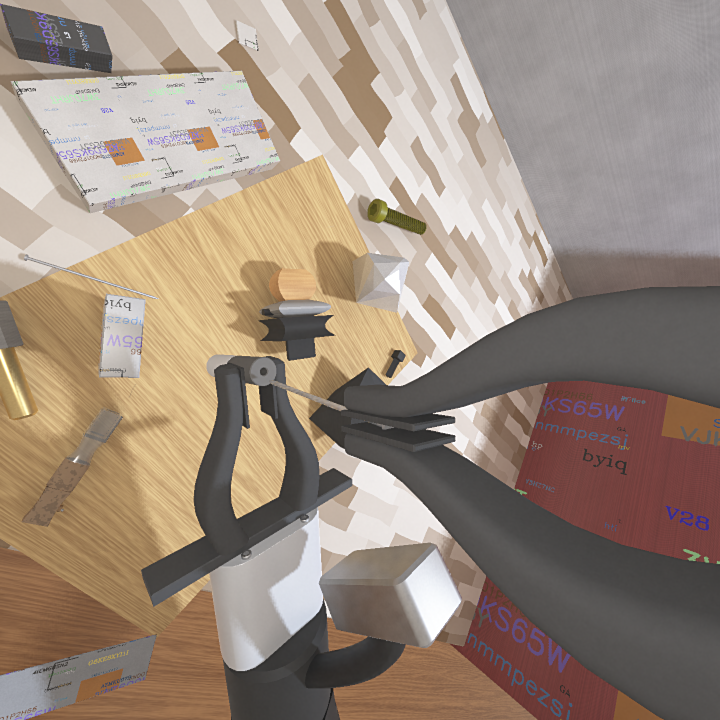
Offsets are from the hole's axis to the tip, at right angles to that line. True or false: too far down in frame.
True
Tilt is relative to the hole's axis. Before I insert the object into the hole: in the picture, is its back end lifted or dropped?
Dropped
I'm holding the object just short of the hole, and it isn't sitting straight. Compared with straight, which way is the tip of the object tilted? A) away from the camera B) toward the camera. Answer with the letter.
A
